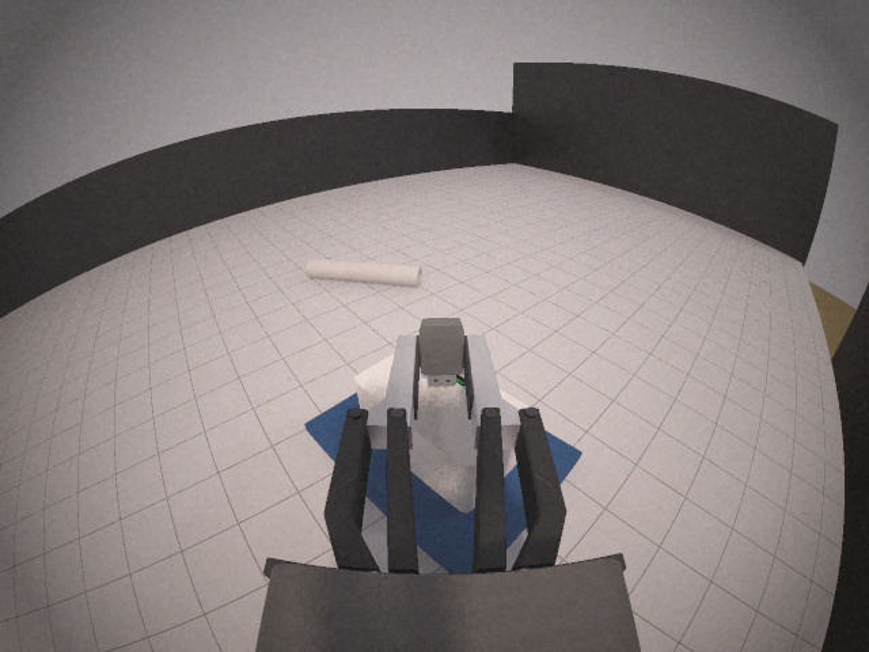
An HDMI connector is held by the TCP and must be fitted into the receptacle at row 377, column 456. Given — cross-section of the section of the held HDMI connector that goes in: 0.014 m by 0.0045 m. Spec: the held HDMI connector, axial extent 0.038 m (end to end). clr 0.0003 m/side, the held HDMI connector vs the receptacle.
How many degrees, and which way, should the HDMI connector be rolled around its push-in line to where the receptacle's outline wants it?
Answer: 44° clockwise.
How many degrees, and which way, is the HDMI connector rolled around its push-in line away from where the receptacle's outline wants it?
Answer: 44° counterclockwise.
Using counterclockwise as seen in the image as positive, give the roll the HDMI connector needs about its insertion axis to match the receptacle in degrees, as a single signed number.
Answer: -44
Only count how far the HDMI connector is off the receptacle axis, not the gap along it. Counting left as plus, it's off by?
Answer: 7.2 mm
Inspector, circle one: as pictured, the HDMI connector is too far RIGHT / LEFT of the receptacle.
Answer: Left
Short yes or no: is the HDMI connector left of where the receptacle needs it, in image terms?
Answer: Yes
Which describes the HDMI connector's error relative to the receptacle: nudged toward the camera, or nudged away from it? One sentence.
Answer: It's nudged toward the camera.
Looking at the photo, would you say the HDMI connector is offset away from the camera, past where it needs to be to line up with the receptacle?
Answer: No
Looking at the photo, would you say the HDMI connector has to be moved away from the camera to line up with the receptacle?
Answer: Yes
